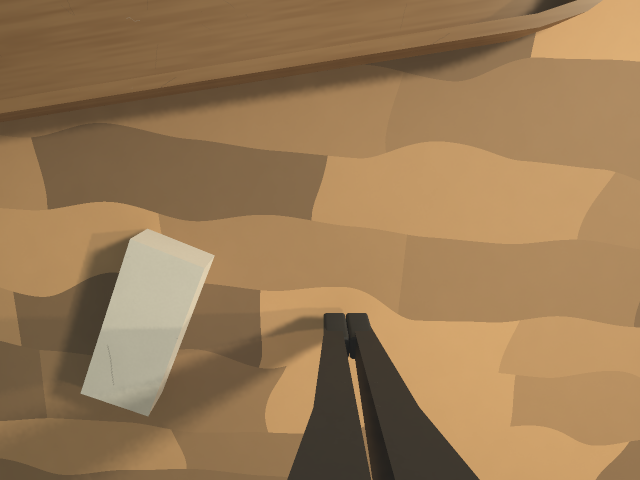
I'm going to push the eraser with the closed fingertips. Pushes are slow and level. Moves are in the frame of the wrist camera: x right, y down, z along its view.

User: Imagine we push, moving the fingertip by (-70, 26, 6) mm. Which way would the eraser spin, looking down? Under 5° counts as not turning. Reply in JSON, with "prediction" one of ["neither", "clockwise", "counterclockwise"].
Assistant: {"prediction": "clockwise"}

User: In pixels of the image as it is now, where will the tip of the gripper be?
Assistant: (138, 394)

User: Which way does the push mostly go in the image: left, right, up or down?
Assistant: left

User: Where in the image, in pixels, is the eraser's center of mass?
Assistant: (147, 324)

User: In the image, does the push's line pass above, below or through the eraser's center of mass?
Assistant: Below it
